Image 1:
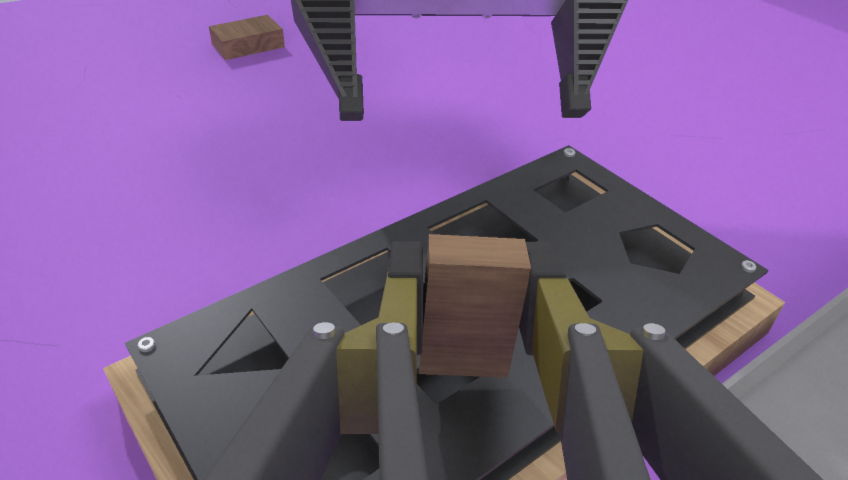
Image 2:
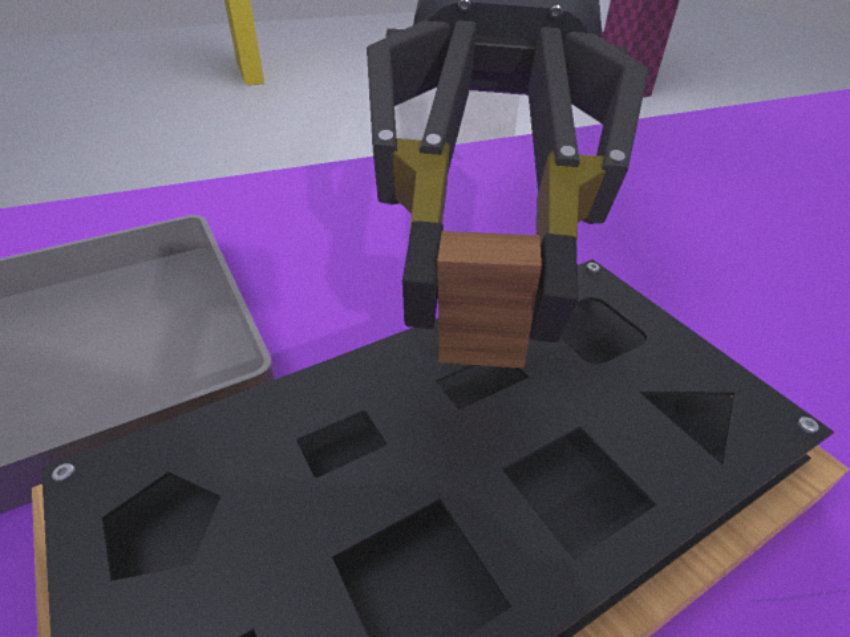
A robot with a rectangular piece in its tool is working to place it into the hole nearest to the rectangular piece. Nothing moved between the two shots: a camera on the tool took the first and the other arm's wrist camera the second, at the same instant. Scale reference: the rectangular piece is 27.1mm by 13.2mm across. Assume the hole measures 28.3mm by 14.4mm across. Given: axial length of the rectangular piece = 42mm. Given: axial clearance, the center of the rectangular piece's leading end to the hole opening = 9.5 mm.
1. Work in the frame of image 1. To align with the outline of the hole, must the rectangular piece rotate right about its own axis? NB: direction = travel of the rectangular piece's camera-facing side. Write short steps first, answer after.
Across its bottom, its midline runs from (418, 357) to (505, 361)
Matched to the hole, that would run from (427, 378) to (494, 342)
So it's rolled about 37° left
Final answer: yes

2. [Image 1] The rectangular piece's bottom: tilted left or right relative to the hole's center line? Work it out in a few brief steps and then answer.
Bottom at (462, 359)
30 mm back along its center line: (473, 285)
If it were straight, that would be at (469, 291)
The difference has a component of 3.0 px right
At about 3.56 px/mm, that's 3.0 / 3.56 = 0.8 mm
Its rear end leans asin(0.8 / 30) = 2° that way, so its bottom points left
Final answer: left

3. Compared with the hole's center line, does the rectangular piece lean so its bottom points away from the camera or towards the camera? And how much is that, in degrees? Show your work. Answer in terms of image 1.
If it were straight, the rectangular piece would be seen about 39° from end-on
It's seen about 44° from end-on
Its rear end leans 44 - 39 = 5° away from the camera, so its bottom points towards the camera
Final answer: towards, 5 degrees

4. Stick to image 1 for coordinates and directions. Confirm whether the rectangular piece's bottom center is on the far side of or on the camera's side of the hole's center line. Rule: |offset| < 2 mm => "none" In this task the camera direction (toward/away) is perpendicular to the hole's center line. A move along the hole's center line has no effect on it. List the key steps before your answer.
Image 1: bottom at (462, 359), hole at (456, 367)
Image 2: bottom at (482, 349), hole at (482, 378)
Let g be the gap along the axis, d the offset away from image 1's camera, and s the offset to the right in image 1
s ≈ 1.6 mm
In image 1 it looks 2.7 mm out along the axis: 0.62 g + 0.78 d = 2.7
In image 2 it looks 9.4 mm out along the axis: 0.68 g - 0.74 d + 0.04 s = 9.4
Solving: g = 9.4 mm, d = -4.0 mm
Final answer: camera's side

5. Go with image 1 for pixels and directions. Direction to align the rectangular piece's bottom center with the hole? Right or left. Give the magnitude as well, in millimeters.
left, 1.6 mm

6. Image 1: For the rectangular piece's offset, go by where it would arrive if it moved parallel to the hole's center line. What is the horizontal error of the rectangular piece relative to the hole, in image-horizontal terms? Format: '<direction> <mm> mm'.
right 1.6 mm
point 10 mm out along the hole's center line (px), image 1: (458, 347)
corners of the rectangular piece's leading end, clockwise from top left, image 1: (418, 342), (503, 346), (508, 377), (418, 373)
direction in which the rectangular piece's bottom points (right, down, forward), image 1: [-0.07, 0.80, 0.59]
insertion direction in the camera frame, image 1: [-0.03, 0.75, 0.66]
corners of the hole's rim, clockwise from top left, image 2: (434, 380), (503, 350), (529, 377), (458, 410)
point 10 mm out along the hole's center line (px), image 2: (485, 357)
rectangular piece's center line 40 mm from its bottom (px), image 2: (489, 254)
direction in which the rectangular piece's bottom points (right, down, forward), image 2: [0.03, 0.69, 0.72]
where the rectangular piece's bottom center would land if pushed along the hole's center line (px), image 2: (479, 369)
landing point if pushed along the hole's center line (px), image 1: (460, 378)
